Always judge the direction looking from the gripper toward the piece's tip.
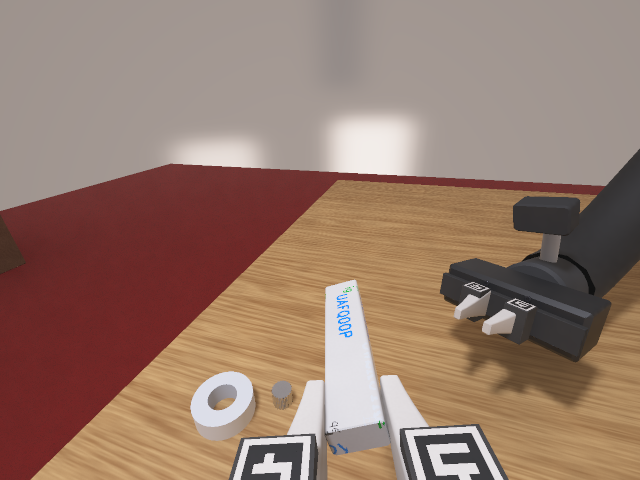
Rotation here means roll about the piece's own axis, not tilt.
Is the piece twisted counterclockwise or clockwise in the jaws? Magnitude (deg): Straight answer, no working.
Counterclockwise, 11 degrees
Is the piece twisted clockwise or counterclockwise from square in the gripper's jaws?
Counterclockwise
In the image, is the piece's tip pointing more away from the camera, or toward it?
Away
